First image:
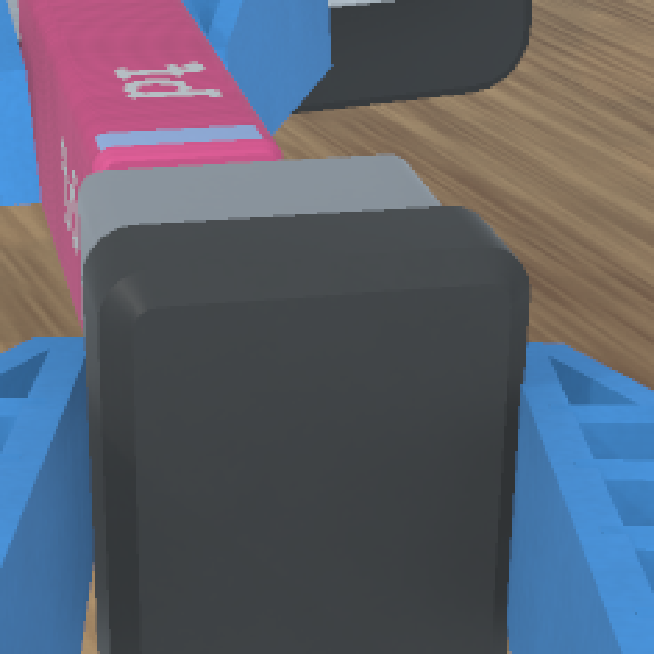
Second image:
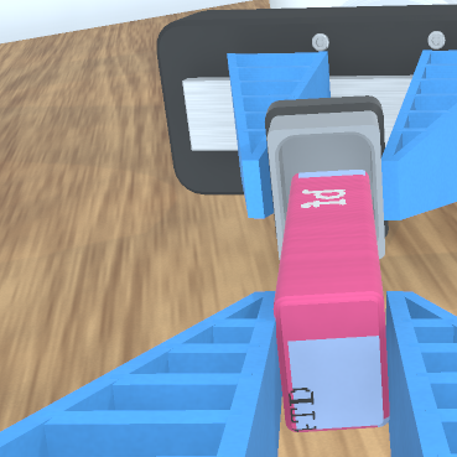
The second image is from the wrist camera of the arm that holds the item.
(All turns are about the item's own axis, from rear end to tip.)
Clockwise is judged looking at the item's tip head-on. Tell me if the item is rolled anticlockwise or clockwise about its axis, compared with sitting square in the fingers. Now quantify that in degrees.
Clockwise, 4°
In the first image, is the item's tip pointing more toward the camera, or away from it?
Toward
